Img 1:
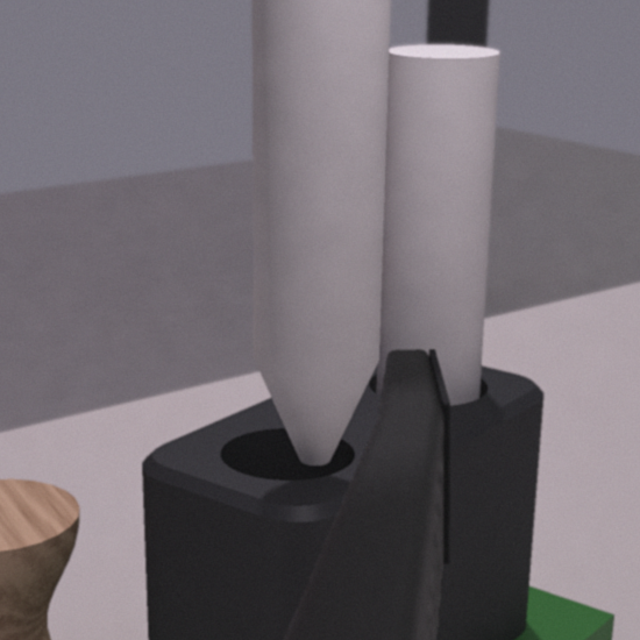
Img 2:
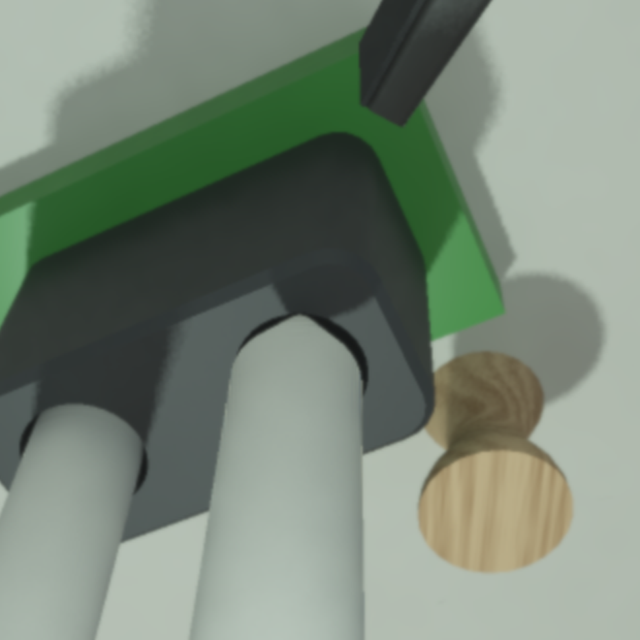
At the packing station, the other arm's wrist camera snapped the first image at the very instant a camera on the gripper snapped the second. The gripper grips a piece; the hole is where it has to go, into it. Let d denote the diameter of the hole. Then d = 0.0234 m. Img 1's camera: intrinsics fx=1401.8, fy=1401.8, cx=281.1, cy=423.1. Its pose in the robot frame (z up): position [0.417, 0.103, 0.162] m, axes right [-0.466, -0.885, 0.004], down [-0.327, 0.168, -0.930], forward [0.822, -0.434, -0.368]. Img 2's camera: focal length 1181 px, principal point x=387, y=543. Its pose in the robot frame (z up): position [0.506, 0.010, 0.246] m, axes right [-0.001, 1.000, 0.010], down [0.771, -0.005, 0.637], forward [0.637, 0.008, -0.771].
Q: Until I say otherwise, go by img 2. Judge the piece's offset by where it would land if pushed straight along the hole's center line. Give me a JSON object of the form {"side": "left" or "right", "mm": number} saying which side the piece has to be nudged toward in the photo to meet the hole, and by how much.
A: {"side": "right", "mm": 1.0}
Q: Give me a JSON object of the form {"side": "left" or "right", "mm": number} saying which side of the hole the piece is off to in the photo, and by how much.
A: {"side": "left", "mm": 1.0}
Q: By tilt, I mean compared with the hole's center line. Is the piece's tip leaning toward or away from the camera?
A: It's leaning away from the camera.
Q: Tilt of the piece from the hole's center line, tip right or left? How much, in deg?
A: left, 1°
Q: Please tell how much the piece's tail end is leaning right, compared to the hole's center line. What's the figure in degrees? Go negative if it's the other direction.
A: 1
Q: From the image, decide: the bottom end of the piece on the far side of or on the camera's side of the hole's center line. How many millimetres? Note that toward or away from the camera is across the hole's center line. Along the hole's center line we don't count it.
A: camera's side, 10.3 mm
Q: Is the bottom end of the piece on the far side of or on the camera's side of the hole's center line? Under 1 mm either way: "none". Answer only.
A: camera's side
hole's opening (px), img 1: x=287, y=453
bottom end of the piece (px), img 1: x=315, y=459
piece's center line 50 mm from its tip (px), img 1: x=319, y=162
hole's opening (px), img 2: x=301, y=373
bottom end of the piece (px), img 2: x=300, y=329
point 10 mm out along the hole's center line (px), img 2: x=299, y=404
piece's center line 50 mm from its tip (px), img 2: x=287, y=505
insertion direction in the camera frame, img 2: [-0.01, -0.64, 0.77]
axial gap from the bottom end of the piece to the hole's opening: 2.8 mm
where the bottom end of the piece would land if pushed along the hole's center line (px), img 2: x=300, y=320
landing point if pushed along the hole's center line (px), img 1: x=314, y=474
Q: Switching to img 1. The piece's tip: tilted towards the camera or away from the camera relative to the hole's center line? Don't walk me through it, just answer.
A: away
